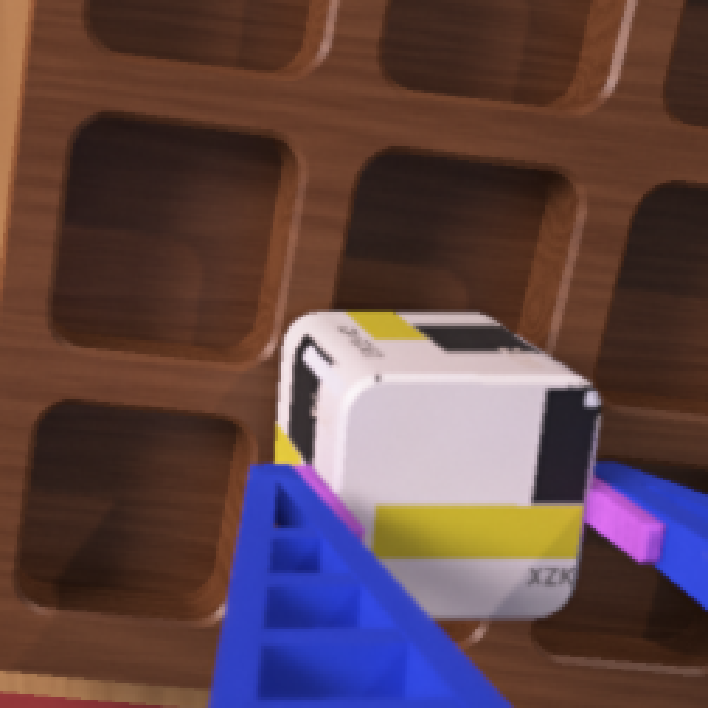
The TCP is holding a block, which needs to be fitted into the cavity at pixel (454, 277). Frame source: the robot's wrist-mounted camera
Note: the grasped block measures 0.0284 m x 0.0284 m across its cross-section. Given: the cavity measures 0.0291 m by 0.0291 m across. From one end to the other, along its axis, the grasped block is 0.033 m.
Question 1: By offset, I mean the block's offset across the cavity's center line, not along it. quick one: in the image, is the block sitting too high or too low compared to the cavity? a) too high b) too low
b
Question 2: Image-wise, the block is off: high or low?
Low
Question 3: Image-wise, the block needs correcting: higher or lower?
Higher
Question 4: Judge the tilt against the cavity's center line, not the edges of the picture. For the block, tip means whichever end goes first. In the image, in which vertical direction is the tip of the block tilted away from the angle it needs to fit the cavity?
Up
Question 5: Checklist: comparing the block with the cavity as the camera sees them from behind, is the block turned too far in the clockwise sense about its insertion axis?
No
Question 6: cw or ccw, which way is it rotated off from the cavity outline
ccw
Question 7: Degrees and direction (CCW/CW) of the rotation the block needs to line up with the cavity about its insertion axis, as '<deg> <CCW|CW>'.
6 CW
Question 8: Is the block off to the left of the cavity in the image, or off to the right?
It's off to the left.
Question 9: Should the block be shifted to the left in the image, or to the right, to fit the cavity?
It should be shifted to the right.
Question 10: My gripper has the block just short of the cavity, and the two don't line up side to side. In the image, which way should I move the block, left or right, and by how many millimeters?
Right, 8.6 mm
